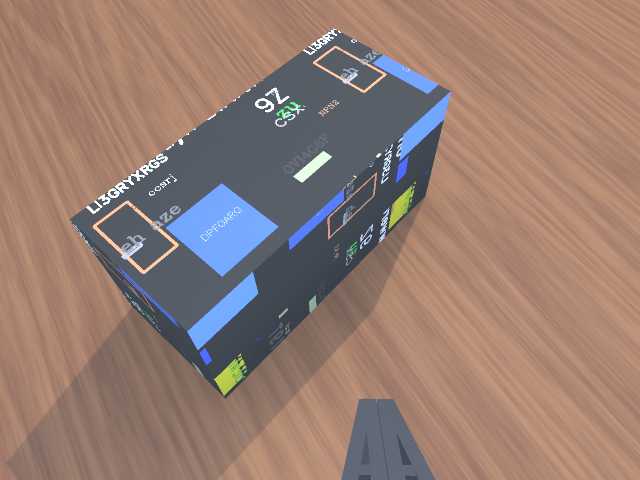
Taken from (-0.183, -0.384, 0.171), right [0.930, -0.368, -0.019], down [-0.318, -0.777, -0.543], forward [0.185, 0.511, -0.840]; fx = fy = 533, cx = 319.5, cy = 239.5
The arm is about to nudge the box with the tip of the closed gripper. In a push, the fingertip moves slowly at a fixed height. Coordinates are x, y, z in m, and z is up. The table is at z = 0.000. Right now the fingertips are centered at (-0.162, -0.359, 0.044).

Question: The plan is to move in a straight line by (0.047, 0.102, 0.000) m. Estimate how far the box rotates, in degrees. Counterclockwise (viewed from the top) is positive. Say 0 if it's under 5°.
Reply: 23
